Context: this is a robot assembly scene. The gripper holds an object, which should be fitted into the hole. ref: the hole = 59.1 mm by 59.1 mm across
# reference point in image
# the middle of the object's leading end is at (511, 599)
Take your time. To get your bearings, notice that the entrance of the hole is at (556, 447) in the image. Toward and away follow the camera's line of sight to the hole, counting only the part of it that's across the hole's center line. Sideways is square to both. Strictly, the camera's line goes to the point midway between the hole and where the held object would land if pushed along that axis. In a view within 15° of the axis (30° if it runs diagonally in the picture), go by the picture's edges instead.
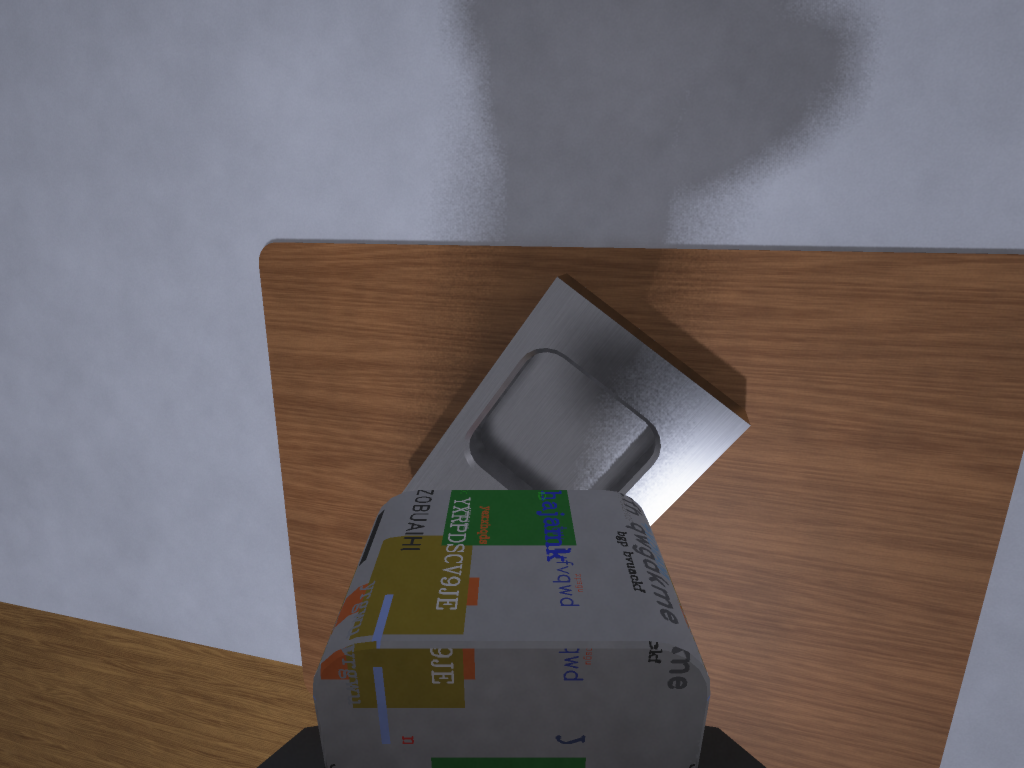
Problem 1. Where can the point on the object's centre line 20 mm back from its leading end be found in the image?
(511, 675)
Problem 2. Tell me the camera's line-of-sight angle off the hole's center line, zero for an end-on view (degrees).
25
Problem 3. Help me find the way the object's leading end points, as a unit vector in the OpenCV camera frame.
[0.00, -0.35, 0.94]
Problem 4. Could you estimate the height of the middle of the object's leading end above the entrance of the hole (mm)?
93.3
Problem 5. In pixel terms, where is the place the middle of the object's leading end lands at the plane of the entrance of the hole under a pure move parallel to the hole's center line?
(582, 449)
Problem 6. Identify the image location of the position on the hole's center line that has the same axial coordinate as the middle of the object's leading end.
(469, 592)
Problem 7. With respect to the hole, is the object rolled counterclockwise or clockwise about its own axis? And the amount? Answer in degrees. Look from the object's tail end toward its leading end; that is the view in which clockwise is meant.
34° counterclockwise
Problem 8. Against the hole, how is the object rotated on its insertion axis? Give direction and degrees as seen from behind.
Anticlockwise 34°
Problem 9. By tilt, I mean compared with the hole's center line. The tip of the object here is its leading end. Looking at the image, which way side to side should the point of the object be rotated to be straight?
Right
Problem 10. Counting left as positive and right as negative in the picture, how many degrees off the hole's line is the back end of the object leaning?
-18°
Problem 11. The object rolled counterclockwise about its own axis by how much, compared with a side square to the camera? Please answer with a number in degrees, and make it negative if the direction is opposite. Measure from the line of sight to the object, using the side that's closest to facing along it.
0
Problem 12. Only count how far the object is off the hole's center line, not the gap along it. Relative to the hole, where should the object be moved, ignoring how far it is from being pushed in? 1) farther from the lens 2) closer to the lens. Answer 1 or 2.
1
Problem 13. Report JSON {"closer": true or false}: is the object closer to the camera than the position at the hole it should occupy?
{"closer": true}
